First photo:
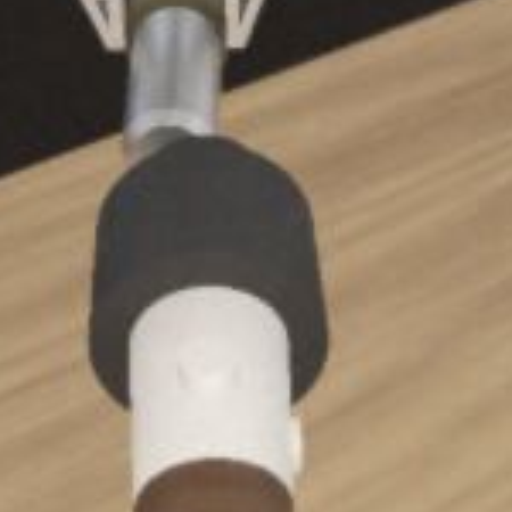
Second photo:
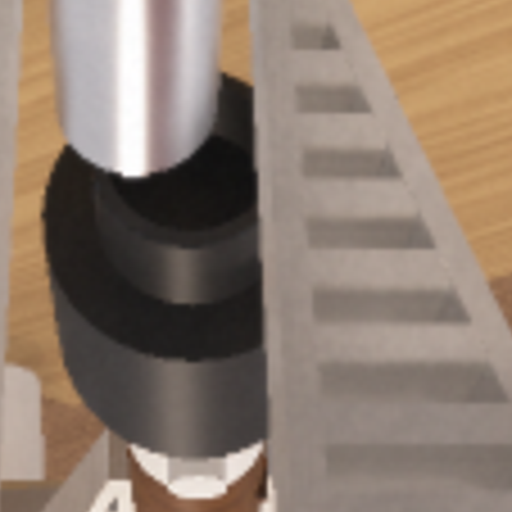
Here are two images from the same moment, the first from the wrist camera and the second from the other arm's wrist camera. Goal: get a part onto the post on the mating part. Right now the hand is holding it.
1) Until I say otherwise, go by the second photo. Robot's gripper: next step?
Swing the part's rear end 2.1 degrees left, pivoting on its leading end. Shift the part 6 mm left. Then push it straight on.
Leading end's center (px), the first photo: [203, 191]
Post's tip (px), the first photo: [170, 158]
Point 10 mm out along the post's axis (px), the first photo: [167, 193]
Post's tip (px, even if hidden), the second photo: [135, 108]
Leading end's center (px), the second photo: [190, 151]
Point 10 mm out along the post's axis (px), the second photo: [135, 155]
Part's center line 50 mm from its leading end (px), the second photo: [194, 354]
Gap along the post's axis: 9 mm
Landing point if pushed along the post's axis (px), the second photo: [192, 106]
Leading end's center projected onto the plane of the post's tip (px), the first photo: [204, 158]
